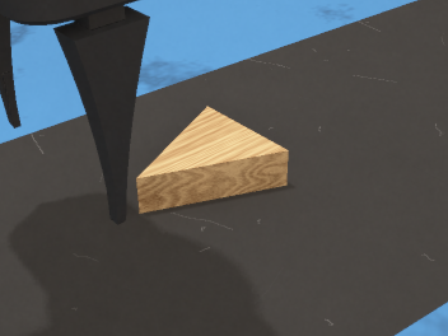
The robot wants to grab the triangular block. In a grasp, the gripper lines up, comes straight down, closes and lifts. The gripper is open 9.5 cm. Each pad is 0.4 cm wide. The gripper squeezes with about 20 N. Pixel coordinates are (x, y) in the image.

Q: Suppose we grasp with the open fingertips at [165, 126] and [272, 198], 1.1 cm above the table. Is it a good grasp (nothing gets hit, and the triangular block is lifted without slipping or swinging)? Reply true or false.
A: true
